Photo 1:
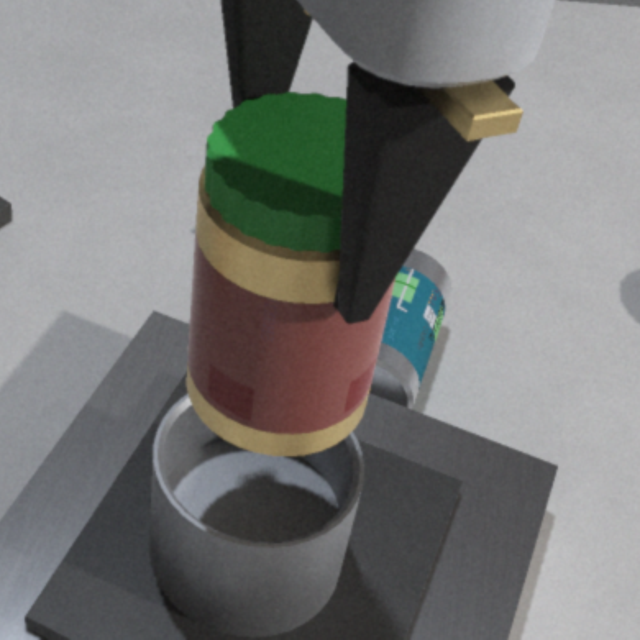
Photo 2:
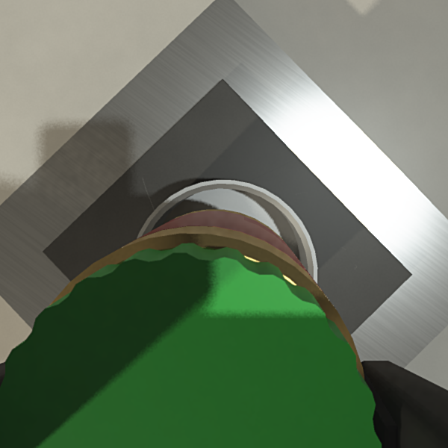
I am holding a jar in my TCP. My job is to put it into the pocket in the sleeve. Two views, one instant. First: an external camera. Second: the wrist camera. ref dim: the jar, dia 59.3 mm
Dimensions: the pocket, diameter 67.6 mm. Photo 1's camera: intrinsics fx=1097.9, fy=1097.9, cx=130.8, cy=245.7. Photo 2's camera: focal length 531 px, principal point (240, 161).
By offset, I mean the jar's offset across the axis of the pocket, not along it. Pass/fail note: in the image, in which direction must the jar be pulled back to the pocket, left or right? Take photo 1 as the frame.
Left
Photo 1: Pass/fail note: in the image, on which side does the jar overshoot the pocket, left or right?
Right
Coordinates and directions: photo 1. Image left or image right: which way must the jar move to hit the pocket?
Image left
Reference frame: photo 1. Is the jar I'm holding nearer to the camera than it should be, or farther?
It's nearer than it should be.
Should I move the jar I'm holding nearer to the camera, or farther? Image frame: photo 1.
I should move it farther.
